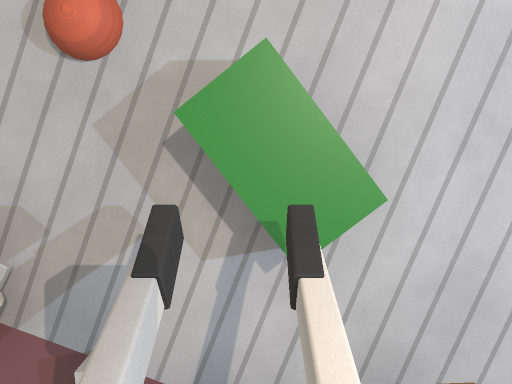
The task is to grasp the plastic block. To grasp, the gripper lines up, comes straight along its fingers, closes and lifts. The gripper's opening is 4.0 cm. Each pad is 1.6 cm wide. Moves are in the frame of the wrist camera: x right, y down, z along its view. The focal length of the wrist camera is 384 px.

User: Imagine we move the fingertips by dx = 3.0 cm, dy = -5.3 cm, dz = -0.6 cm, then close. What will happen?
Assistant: The fingers miss it, and close on air.

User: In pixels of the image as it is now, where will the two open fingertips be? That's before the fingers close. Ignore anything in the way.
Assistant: [259, 77] and [369, 77]

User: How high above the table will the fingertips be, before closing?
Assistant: 6.8 cm

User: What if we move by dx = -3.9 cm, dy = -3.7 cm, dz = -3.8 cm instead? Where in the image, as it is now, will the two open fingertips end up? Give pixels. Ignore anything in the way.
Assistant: [15, 103] and [157, 102]

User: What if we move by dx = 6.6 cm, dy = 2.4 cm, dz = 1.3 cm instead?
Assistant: [347, 276] and [444, 276]

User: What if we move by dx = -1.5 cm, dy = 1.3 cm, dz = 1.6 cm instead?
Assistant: [154, 249] and [248, 249]

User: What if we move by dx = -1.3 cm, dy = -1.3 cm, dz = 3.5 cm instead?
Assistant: [167, 188] and [252, 188]
